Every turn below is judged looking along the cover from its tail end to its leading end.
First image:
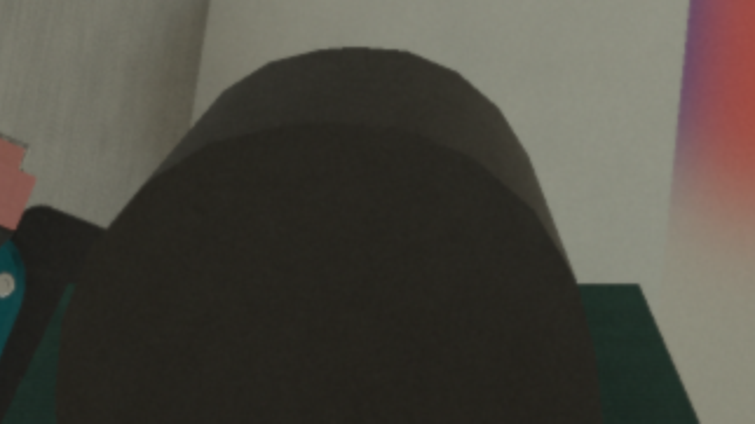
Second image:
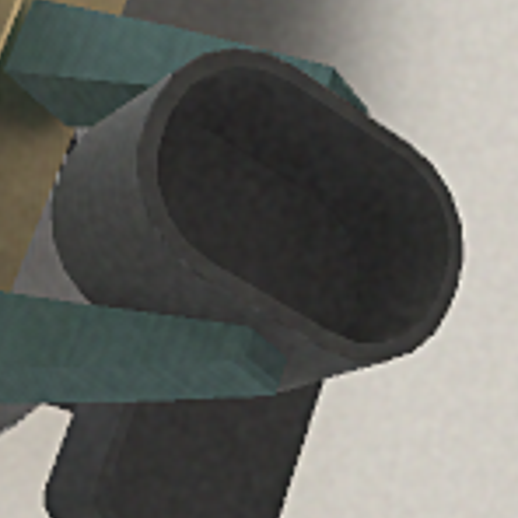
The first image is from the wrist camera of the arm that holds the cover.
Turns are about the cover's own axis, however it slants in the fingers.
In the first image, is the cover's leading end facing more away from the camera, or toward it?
away
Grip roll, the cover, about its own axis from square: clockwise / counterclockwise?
counterclockwise
